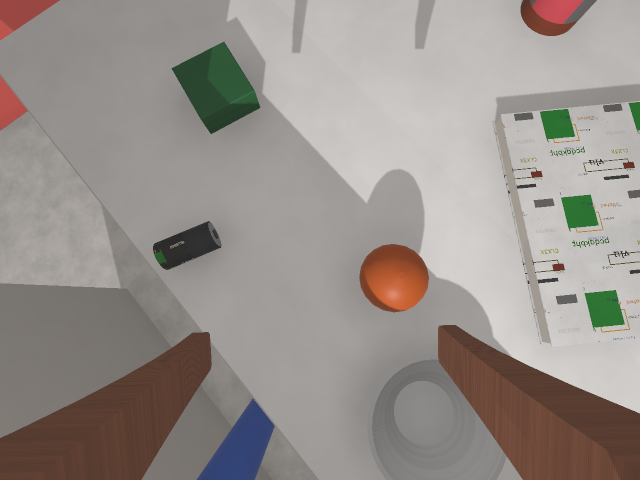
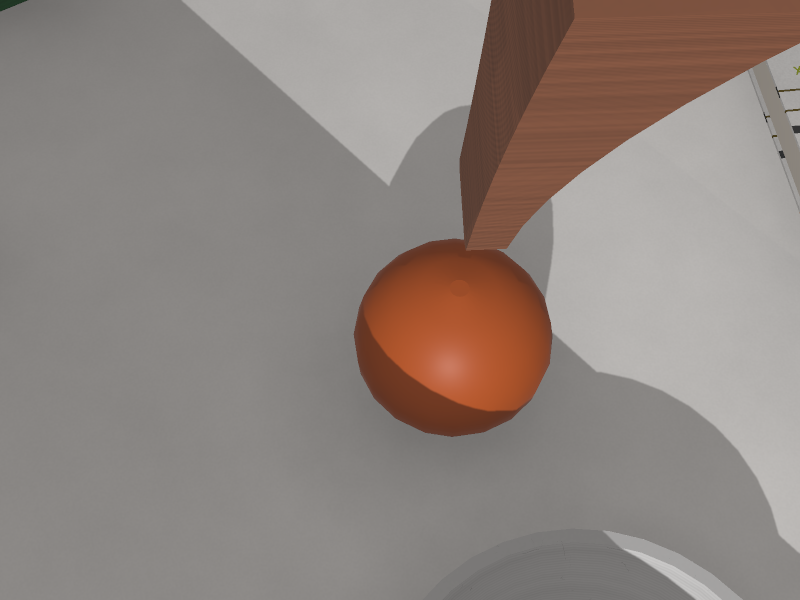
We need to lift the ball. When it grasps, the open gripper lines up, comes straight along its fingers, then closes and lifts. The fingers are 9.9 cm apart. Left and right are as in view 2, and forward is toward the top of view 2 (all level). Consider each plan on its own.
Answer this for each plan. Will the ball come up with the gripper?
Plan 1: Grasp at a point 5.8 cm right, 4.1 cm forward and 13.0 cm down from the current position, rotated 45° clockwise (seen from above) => Yes
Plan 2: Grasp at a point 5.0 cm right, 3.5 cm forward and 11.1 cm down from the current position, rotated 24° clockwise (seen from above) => Yes
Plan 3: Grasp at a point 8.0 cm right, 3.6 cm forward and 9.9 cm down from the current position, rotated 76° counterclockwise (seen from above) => No
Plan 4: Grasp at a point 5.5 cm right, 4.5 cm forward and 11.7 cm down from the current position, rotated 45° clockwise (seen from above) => Yes
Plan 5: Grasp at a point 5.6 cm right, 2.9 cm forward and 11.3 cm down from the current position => Yes
